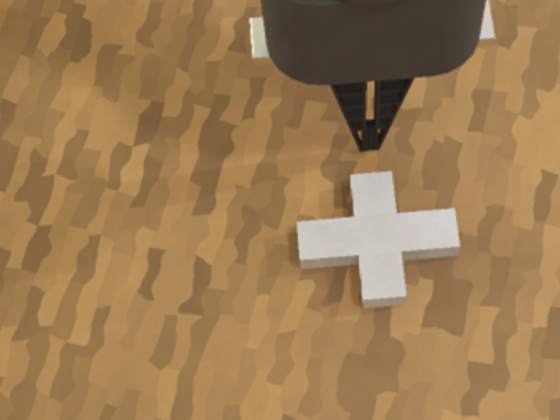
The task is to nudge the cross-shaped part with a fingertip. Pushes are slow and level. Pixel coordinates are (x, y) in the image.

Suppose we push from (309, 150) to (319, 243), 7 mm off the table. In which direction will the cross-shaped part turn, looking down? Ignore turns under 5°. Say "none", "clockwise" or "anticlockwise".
anticlockwise
